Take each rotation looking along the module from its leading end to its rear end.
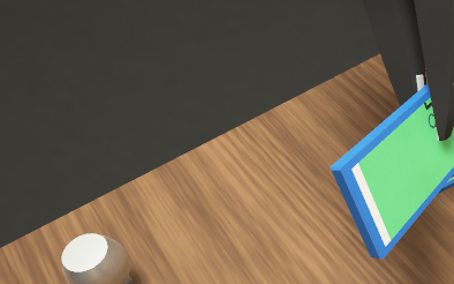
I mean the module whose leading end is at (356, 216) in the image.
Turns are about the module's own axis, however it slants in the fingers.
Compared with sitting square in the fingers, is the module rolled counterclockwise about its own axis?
No

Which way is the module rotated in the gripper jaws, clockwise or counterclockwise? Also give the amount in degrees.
2° clockwise

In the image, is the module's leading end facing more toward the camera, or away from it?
Toward
